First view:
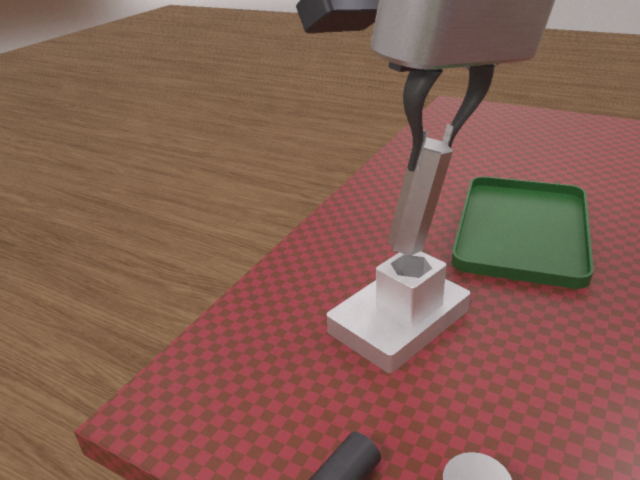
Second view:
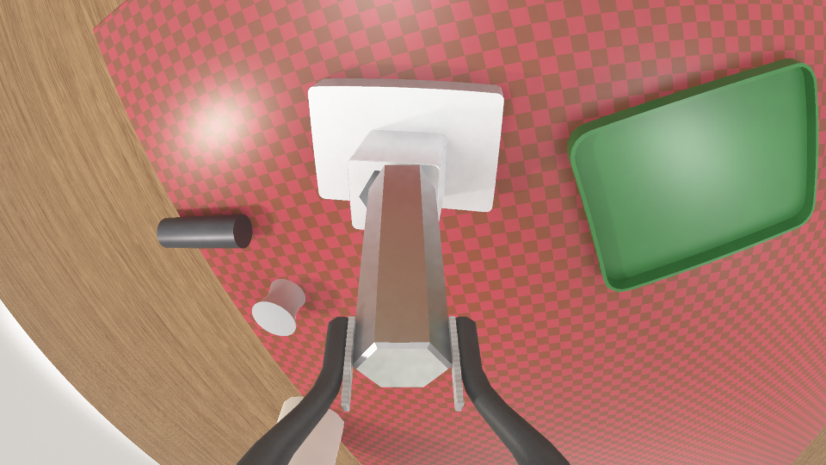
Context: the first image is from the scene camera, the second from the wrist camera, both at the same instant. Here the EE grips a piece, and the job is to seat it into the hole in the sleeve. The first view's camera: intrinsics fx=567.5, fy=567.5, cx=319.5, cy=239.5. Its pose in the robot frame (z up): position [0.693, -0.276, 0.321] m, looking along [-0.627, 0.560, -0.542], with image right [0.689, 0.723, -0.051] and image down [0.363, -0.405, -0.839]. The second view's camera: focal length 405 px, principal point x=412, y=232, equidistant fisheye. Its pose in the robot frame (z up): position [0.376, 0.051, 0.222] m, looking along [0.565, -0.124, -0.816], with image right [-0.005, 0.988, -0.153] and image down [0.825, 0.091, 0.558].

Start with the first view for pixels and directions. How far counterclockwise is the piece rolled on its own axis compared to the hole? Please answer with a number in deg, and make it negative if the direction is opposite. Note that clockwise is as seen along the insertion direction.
-1
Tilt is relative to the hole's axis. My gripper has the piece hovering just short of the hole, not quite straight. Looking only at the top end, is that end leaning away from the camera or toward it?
Away from the camera.
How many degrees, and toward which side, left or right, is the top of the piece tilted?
12 degrees, right
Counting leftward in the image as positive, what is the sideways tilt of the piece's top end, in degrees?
-12°
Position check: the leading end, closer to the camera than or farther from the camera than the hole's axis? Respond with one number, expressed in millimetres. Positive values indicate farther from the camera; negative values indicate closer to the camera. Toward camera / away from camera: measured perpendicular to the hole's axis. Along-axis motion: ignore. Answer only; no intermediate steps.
12.2
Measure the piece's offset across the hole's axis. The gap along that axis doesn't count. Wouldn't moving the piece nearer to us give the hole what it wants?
Yes
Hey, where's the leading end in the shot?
x=404, y=246
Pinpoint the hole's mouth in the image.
x=411, y=265
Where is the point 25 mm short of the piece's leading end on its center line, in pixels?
x=412, y=219
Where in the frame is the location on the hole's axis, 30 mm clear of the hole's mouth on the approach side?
x=412, y=233
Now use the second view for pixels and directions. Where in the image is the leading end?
x=402, y=187
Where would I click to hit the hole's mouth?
x=392, y=199
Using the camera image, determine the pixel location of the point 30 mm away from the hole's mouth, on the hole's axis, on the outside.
x=378, y=235
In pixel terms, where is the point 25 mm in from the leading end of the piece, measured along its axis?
x=401, y=225
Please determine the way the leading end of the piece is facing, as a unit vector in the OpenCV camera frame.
[-0.02, -0.66, 0.75]
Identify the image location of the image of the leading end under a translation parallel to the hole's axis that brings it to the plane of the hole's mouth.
x=405, y=177
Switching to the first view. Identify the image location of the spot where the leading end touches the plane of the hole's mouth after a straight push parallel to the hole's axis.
x=404, y=256
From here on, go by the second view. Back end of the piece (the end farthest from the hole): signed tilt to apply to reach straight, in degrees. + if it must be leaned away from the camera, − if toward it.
-4°
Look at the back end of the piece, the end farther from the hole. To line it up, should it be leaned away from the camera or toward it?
Toward it
